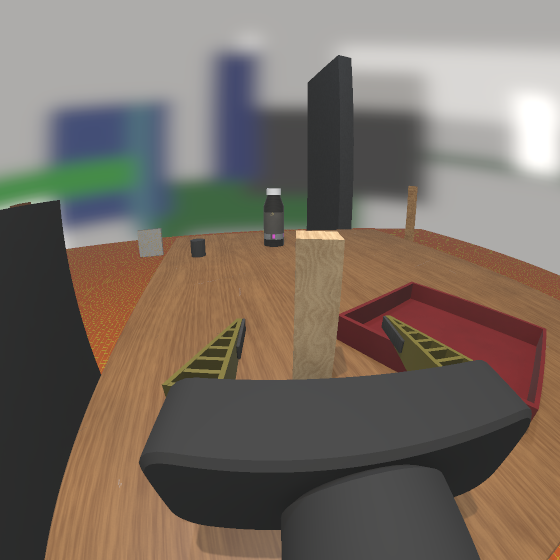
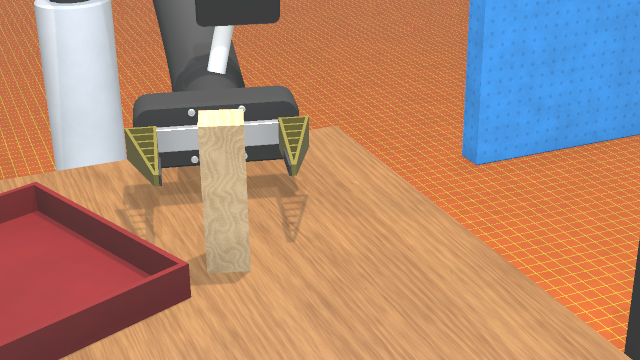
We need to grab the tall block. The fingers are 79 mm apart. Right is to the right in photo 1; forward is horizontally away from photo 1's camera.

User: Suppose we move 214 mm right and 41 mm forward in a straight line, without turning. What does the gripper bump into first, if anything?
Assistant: The tall block
